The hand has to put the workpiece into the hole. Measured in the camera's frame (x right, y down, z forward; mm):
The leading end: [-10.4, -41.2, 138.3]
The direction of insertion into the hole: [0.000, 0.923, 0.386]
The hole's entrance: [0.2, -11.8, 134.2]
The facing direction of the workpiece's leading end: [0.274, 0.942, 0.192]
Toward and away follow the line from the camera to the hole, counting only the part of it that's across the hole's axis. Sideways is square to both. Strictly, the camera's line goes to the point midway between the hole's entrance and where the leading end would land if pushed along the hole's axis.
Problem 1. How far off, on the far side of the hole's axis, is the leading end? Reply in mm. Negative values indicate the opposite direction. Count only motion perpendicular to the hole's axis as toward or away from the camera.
+15.5
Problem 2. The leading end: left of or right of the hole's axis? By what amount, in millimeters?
Left, 10.1 mm
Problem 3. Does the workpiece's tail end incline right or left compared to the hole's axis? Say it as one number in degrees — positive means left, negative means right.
+16
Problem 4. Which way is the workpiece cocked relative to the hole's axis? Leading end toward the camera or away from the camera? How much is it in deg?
Toward, 12°
